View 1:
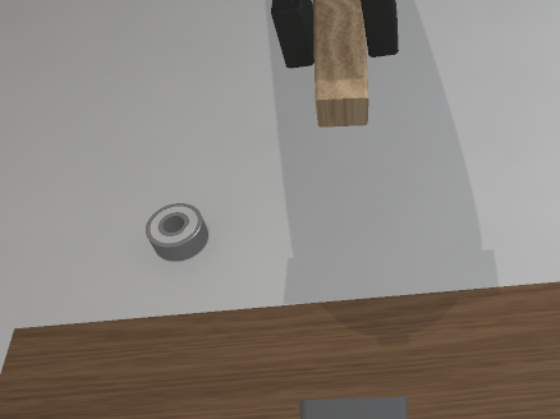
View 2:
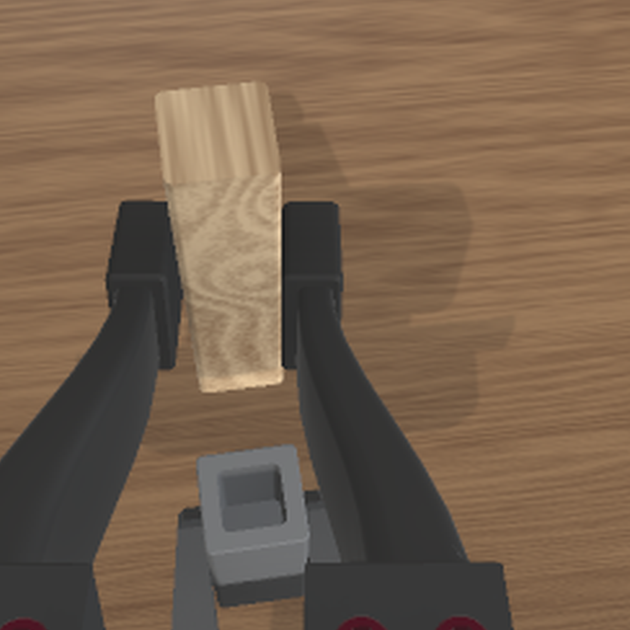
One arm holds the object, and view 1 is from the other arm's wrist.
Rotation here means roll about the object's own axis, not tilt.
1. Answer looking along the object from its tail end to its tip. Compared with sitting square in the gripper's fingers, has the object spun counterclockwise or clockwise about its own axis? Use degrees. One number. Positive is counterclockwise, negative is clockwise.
8
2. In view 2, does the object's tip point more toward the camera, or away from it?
Away
